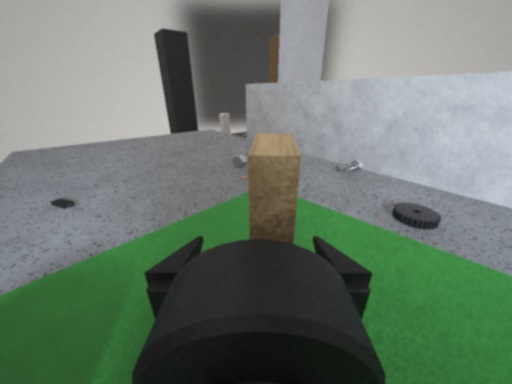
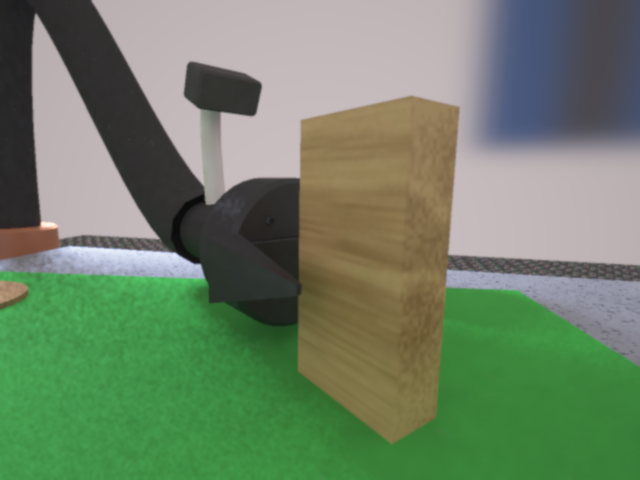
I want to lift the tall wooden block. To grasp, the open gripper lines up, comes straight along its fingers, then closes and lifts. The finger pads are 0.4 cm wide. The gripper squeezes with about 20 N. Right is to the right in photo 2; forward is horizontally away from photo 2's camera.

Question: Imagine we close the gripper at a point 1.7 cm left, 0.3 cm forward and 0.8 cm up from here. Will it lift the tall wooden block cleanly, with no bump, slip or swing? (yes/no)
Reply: yes
